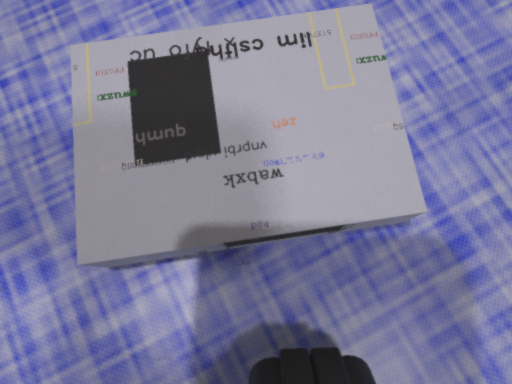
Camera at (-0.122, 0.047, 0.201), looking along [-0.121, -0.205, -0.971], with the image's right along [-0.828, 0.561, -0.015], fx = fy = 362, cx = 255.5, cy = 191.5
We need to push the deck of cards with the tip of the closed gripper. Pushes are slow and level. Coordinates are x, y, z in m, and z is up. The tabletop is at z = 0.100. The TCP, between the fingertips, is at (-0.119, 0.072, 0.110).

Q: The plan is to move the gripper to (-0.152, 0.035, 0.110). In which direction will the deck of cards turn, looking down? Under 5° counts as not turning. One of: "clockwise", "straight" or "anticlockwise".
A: anticlockwise

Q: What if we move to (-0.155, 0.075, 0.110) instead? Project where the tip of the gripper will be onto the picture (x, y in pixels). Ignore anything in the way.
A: (442, 302)

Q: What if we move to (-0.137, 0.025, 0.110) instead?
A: (259, 175)
